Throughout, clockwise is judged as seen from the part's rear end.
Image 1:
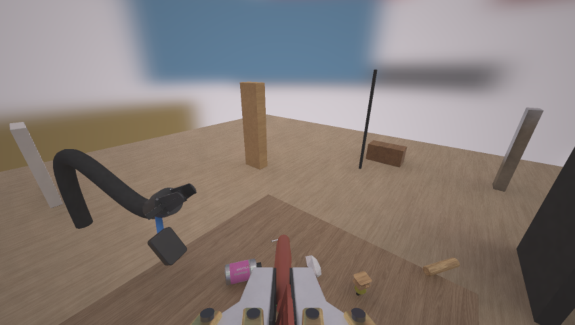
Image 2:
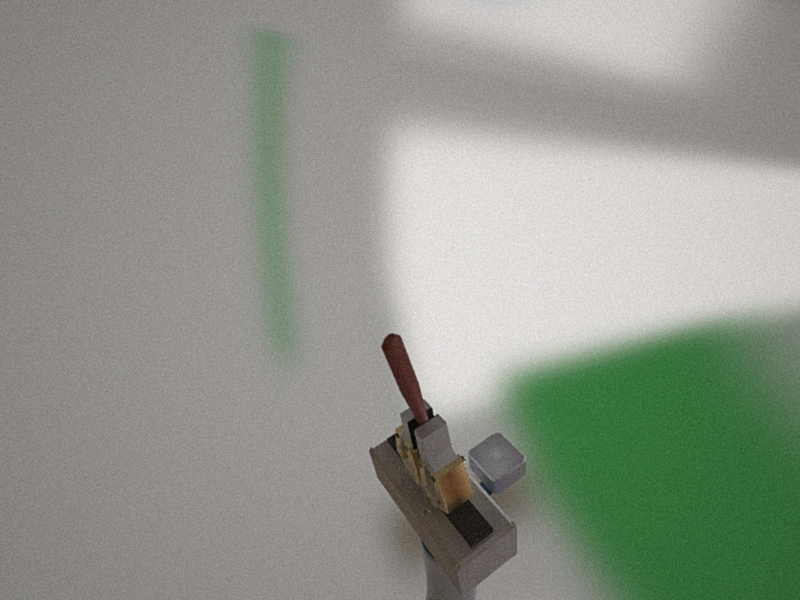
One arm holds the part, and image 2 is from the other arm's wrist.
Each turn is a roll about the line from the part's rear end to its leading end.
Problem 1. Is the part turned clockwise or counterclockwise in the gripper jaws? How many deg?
clockwise, 17°
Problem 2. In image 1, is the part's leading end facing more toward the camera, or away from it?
away
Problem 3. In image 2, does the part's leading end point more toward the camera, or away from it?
toward
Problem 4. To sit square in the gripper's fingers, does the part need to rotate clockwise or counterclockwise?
counterclockwise
